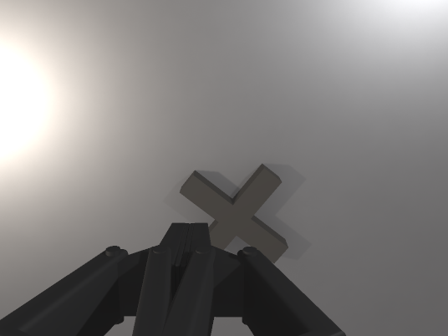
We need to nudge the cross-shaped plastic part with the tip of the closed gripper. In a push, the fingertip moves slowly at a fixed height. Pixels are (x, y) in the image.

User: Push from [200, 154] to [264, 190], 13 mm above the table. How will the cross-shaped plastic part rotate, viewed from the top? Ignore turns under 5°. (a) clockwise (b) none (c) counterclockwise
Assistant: a
